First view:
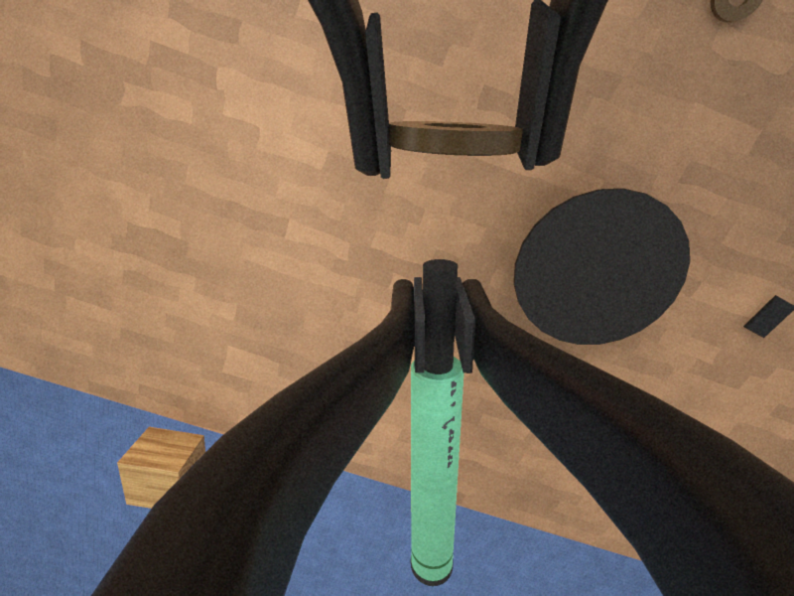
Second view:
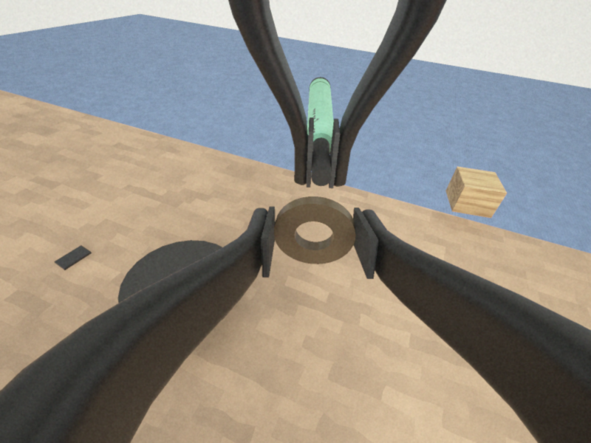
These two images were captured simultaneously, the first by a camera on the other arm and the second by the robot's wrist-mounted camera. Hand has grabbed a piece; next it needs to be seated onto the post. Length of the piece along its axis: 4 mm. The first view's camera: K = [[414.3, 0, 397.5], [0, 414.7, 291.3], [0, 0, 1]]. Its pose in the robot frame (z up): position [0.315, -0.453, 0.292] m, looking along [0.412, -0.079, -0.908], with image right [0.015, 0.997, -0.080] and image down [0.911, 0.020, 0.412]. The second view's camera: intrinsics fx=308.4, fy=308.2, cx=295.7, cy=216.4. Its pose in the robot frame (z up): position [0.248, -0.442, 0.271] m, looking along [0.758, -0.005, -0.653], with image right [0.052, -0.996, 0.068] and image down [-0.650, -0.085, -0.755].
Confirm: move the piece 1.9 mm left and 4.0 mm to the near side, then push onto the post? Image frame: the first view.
No. Tilt the piece's back end 3° left, pivoting on its leading end. Then make that move, and guide it straight on.
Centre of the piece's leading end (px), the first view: [453, 147]
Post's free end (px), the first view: [440, 265]
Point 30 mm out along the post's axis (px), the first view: [444, 116]
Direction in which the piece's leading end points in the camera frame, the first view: [-0.03, 0.90, 0.43]
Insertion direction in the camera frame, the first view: [0.01, 0.91, 0.41]
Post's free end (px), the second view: [321, 178]
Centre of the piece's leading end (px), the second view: [314, 228]
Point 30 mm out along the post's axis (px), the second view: [322, 232]
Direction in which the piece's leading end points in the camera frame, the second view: [0.10, -0.64, 0.77]
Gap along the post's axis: 24.1 mm
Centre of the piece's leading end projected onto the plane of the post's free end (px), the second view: [315, 186]
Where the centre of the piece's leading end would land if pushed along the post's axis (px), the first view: [448, 259]
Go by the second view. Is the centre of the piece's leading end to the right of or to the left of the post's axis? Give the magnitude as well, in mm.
Left, 2.4 mm
